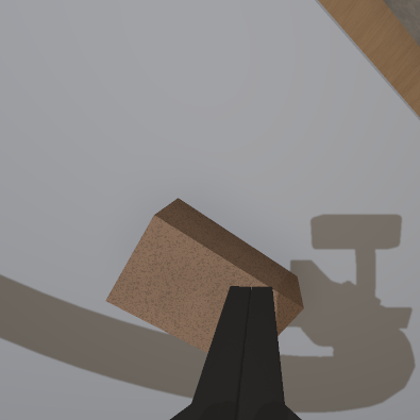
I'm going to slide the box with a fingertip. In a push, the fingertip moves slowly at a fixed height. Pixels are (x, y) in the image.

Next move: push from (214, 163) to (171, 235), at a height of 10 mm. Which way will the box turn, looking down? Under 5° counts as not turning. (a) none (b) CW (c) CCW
c
